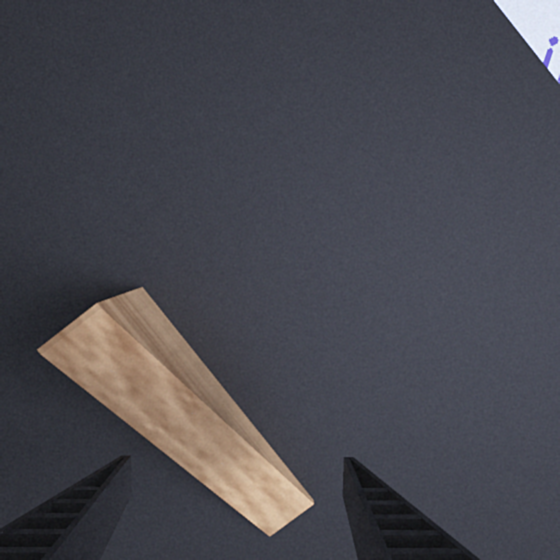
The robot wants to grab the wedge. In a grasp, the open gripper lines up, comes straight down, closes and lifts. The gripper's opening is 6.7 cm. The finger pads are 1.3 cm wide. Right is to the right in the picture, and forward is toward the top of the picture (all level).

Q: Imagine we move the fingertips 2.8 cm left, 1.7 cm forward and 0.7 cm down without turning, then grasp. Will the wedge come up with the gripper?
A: No.

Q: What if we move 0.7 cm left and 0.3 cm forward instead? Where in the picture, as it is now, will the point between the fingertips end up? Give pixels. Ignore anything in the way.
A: (215, 468)

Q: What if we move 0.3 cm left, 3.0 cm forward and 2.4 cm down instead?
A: (235, 361)

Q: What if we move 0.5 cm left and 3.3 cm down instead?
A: (231, 431)

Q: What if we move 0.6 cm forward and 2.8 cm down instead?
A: (243, 421)

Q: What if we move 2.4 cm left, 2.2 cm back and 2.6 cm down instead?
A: (179, 495)

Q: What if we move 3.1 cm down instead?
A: (244, 432)
